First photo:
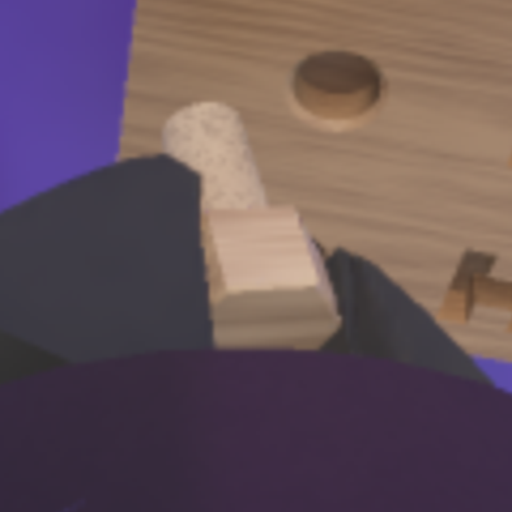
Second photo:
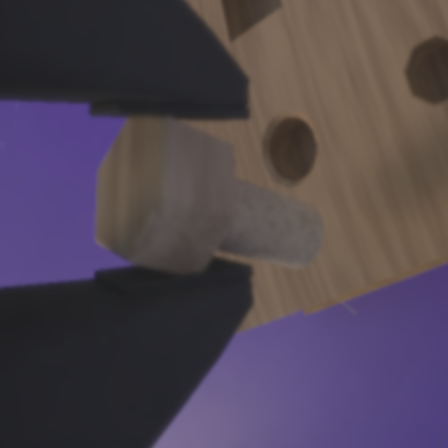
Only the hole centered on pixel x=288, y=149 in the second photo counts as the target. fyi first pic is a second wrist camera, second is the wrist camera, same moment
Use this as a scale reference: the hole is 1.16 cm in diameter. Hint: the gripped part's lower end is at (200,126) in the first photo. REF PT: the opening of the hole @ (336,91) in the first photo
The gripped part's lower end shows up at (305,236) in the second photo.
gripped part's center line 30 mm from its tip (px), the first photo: (252,310)
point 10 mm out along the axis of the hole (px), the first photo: (332,141)
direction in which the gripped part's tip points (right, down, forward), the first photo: [-0.20, -0.74, 0.64]
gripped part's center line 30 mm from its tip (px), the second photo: (150,189)
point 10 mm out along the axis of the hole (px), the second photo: (250,149)
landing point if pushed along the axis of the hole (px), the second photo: (332,231)
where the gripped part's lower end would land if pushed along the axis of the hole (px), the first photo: (207,89)

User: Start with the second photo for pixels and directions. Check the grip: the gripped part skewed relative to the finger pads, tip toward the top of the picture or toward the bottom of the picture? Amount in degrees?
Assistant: down, 17°

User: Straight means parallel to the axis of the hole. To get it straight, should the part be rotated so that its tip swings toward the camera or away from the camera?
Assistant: Away from the camera

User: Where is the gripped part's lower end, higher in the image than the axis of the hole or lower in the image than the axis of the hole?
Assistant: lower

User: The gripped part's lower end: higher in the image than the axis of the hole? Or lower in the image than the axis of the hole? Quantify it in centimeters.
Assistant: lower, 1.49 cm

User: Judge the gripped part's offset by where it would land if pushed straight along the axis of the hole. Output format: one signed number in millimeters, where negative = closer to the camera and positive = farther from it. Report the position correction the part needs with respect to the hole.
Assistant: 8.1

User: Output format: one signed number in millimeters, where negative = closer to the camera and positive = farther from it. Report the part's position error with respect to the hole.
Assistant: -8.1

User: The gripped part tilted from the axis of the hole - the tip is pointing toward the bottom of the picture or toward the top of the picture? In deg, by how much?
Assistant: down, 18°

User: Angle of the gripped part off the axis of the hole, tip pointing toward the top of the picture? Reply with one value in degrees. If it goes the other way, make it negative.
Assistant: -18

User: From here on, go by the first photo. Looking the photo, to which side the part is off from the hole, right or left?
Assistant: Left

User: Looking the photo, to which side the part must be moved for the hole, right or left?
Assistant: Right
